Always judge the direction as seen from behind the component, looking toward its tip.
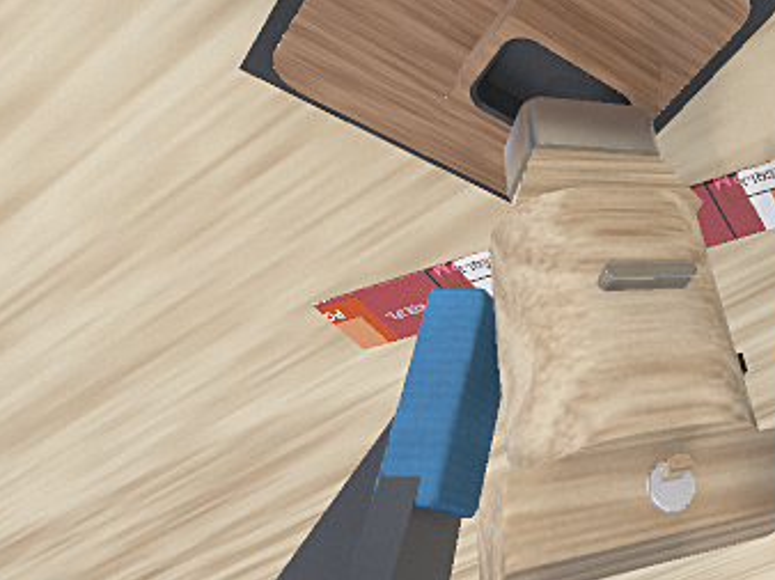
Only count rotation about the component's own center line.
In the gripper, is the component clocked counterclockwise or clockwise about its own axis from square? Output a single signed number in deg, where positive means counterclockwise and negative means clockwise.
-29
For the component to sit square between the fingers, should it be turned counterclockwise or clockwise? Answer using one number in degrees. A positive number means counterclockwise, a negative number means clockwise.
29
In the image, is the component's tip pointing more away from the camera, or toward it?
away
